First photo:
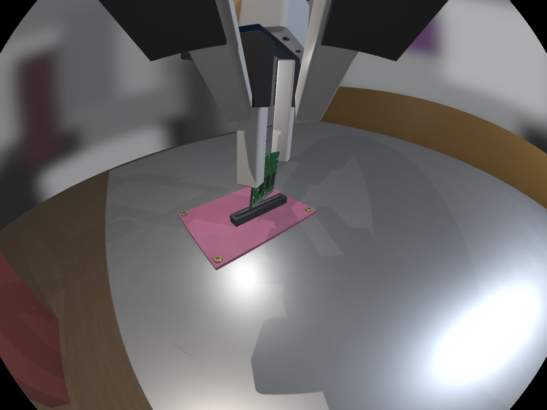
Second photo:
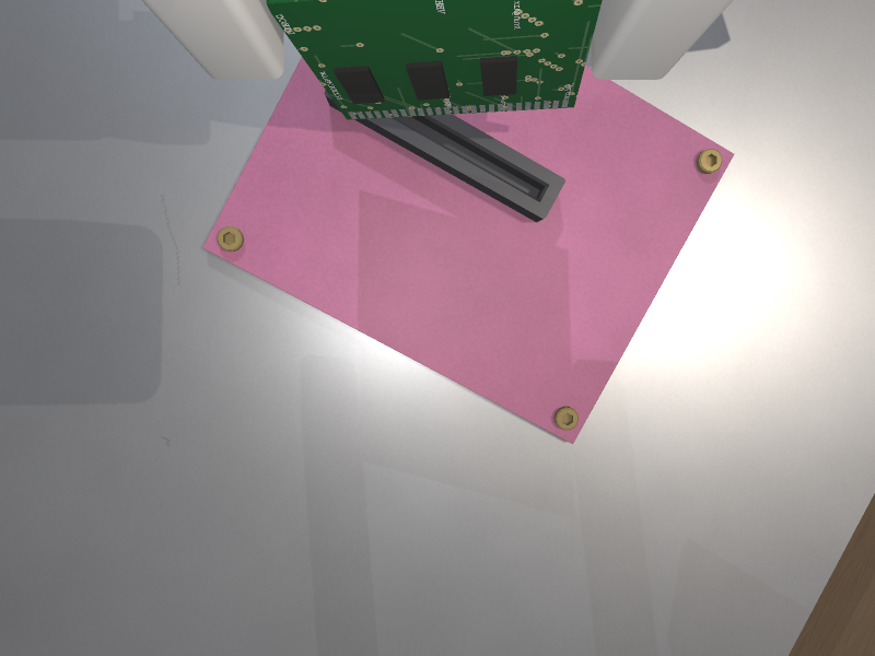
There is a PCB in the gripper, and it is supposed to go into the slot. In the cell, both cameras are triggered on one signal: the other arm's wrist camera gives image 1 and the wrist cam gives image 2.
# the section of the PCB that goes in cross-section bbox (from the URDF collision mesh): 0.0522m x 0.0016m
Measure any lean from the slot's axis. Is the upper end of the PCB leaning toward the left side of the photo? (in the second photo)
Yes

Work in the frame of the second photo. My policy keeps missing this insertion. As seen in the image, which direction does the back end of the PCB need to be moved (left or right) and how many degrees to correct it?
Right, 12 degrees

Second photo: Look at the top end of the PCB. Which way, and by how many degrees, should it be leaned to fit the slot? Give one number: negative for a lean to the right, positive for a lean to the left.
-12°

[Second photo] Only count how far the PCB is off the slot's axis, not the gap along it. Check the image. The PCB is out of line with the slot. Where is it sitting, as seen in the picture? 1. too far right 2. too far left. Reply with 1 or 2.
1

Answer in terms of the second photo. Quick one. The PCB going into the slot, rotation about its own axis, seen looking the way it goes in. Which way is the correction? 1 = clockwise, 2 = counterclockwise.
1

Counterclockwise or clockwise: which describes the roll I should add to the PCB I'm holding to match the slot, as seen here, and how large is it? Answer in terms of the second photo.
Clockwise, 28°.

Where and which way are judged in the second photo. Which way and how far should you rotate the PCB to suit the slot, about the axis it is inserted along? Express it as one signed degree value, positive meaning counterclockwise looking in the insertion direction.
-28°

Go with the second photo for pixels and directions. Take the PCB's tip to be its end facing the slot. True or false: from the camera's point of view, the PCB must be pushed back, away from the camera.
False

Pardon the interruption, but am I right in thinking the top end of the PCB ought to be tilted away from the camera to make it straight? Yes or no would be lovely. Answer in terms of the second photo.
No

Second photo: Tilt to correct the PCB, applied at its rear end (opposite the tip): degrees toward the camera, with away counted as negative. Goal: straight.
3°

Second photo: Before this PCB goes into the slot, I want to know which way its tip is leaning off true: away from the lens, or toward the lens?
Toward the lens
